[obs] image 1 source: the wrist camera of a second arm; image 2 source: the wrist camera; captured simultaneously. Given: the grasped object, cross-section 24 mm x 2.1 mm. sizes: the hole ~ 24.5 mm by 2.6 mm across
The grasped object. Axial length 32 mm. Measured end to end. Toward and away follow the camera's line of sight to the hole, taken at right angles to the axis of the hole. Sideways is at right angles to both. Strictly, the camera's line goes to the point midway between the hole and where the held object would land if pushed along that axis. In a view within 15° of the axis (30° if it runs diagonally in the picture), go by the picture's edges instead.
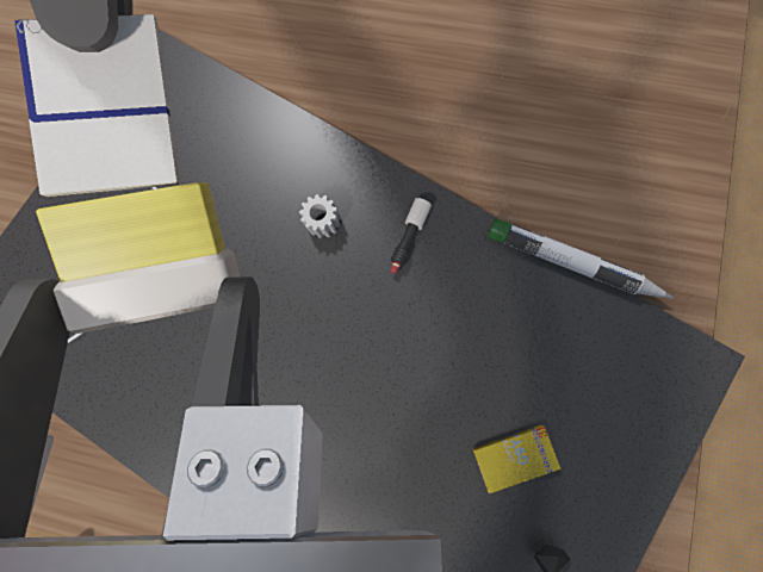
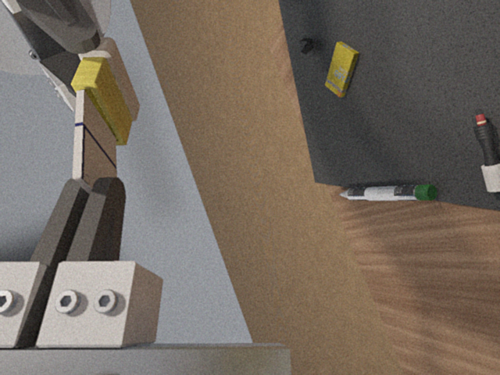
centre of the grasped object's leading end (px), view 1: (112, 189)
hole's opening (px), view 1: (126, 195)
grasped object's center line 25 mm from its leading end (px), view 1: (93, 57)
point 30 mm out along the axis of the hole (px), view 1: (75, 24)
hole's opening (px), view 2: (102, 118)
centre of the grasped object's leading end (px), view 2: (98, 116)
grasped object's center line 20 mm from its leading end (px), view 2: (98, 165)
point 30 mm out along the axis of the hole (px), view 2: (78, 191)
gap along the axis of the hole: 1.4 mm
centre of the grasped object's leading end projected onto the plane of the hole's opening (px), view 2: (99, 114)
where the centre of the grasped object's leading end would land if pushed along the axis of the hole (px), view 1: (114, 197)

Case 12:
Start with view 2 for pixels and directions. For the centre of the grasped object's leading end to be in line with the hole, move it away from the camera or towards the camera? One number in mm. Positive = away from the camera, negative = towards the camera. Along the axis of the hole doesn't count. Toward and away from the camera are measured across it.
1.9

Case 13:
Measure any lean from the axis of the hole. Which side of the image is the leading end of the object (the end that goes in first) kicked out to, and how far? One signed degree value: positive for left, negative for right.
12°

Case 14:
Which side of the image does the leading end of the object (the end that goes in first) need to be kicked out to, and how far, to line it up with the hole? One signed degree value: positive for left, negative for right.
-12°

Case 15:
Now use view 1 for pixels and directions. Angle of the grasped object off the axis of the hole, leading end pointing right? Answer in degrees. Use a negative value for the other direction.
-8
